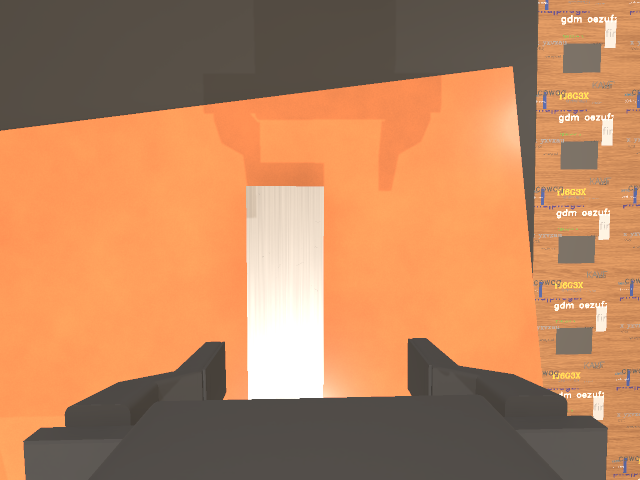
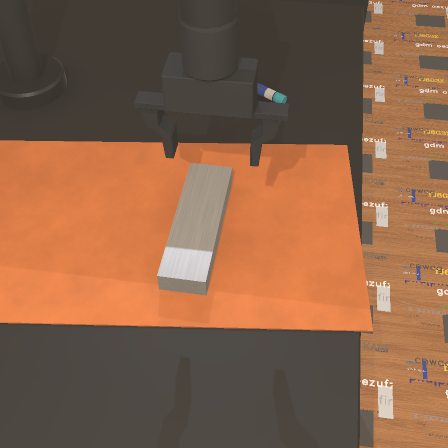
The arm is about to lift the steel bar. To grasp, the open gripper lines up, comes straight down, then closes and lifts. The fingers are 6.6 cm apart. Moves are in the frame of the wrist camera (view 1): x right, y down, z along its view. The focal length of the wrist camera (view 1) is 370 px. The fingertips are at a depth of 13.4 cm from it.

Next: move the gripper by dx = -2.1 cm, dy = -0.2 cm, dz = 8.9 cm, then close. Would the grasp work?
Yes.

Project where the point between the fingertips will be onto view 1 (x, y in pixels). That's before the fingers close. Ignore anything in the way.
(284, 312)

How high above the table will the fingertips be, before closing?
1.2 cm

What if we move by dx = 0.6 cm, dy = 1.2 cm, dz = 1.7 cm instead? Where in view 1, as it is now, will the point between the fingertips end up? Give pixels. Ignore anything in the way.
(331, 379)

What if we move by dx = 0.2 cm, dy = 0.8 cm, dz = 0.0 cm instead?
(322, 386)

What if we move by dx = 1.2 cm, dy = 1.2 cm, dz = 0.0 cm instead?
(351, 397)

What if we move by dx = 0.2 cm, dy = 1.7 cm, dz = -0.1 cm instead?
(323, 413)

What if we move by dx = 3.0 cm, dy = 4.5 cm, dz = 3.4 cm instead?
(384, 440)

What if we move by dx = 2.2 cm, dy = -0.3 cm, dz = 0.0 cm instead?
(377, 358)

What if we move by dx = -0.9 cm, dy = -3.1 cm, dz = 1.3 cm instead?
(294, 277)

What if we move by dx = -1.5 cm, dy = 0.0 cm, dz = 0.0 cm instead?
(276, 365)
